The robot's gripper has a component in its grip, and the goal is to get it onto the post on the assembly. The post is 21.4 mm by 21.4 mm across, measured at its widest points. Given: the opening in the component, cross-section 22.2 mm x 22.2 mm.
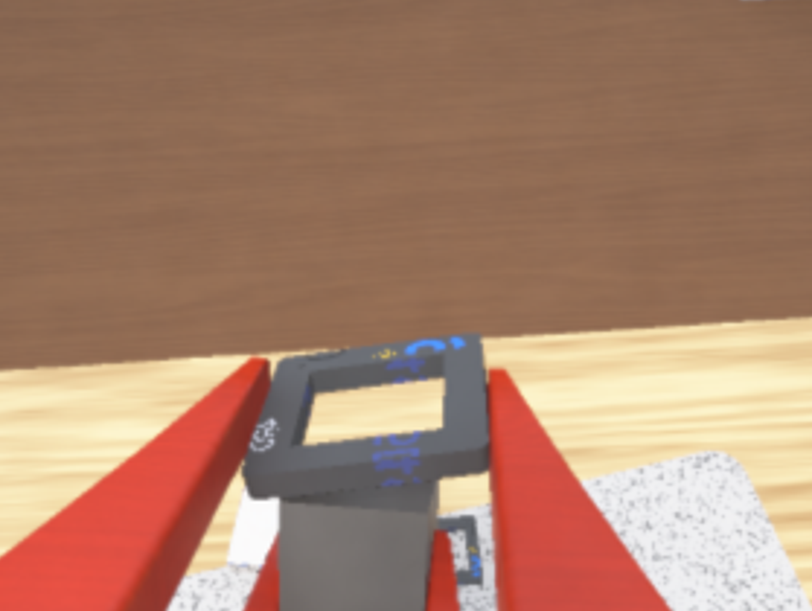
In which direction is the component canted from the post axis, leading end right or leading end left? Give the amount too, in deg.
right, 12 degrees
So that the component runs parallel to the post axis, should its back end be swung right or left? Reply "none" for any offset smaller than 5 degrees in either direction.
right
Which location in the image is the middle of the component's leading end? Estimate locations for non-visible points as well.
(376, 422)
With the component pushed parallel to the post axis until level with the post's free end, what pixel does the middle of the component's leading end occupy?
(375, 463)
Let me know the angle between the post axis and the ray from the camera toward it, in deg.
66 degrees
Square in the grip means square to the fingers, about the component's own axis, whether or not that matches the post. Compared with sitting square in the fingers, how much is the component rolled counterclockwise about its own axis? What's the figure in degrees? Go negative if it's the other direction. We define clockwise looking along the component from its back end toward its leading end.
1
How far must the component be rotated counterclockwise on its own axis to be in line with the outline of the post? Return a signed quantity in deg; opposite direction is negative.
-4
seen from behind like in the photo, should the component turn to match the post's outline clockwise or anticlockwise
clockwise
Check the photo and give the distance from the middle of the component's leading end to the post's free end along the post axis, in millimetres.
7 mm
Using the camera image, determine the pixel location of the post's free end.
(365, 477)
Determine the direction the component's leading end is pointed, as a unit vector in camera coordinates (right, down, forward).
[0.15, 0.86, 0.48]
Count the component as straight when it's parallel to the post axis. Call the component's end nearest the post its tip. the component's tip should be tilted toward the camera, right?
yes
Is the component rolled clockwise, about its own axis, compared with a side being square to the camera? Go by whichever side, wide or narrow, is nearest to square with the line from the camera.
yes
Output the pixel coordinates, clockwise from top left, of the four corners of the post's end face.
(311, 447), (441, 456), (428, 513), (278, 501)
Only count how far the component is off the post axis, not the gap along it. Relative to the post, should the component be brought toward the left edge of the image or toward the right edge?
It should be brought toward the left edge.
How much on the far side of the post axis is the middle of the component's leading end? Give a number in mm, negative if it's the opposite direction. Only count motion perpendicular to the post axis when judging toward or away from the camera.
6
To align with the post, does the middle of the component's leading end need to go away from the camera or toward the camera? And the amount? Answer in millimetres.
toward, 6 mm
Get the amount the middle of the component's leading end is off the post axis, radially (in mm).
6 mm
